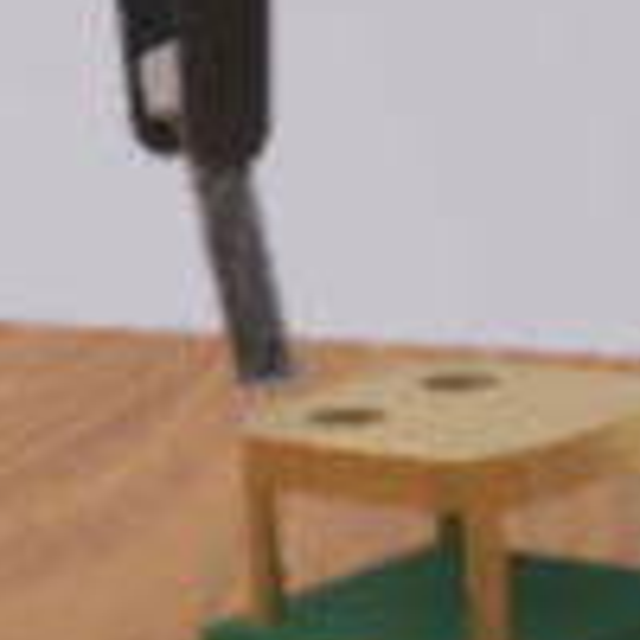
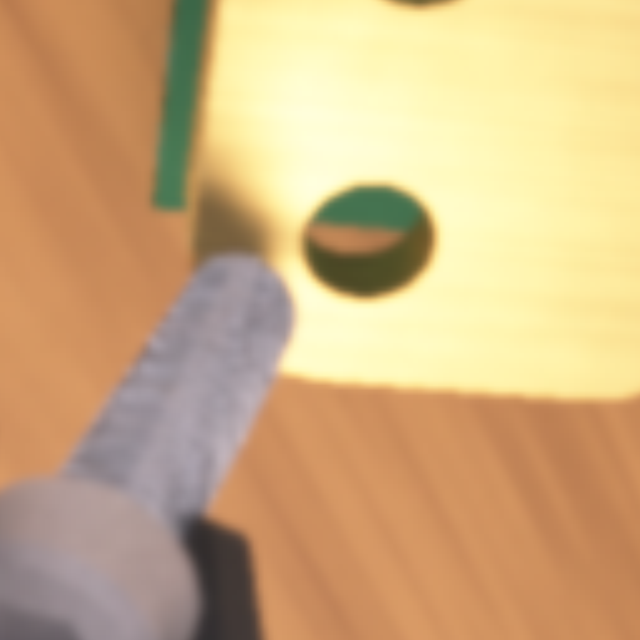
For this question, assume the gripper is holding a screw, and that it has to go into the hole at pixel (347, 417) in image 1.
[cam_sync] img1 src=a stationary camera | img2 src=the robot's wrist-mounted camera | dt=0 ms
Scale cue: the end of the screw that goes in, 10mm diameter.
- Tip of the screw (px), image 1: (269, 390)
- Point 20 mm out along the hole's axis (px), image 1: (340, 278)
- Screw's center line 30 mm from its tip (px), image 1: (223, 186)
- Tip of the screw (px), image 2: (242, 308)
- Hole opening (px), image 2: (368, 242)
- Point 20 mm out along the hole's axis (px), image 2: (397, 382)
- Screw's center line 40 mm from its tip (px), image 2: (86, 569)
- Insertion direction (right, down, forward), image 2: [0.02, -0.52, 0.85]
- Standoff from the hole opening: 4.0 mm
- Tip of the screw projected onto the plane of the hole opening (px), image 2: (240, 282)
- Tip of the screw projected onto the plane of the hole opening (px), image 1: (270, 417)
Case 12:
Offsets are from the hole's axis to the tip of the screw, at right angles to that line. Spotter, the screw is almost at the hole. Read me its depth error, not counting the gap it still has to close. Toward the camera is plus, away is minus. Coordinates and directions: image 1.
-2.4 mm
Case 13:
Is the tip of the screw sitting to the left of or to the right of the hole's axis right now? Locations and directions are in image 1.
Left
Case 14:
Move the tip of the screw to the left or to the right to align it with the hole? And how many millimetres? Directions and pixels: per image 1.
Right, 10.8 mm
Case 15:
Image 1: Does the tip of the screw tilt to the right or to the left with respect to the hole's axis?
Right
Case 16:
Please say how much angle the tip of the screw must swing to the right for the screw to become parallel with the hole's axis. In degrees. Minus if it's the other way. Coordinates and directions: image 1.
-10
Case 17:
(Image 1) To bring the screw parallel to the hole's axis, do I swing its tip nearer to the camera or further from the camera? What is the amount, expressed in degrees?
Further, 16°
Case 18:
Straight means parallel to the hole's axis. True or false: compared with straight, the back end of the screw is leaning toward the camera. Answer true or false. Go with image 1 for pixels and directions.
false
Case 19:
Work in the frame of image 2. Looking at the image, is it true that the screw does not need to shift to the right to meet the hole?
No
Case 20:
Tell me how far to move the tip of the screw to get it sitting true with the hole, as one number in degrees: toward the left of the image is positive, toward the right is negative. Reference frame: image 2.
15°
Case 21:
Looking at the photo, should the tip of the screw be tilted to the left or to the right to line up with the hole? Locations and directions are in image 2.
To the left.
